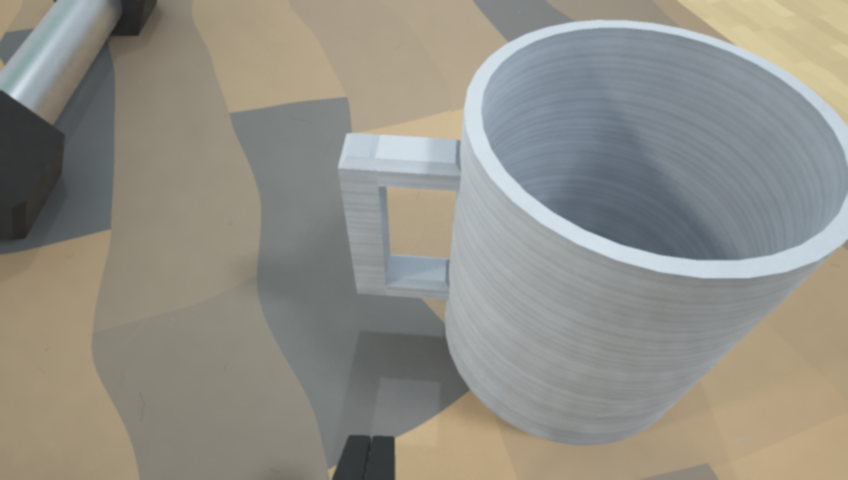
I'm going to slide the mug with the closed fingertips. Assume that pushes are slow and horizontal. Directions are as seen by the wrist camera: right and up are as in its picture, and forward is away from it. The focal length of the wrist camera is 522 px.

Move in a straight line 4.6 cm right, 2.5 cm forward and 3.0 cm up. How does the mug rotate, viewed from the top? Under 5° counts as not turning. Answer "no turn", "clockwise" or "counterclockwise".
counterclockwise

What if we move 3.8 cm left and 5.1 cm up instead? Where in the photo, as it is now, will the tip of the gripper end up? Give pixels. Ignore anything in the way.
(190, 232)

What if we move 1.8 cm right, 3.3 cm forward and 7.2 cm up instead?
(449, 155)

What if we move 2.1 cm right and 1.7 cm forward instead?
(462, 441)

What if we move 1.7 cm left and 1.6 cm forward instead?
(307, 442)

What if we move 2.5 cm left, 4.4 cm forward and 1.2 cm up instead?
(301, 366)
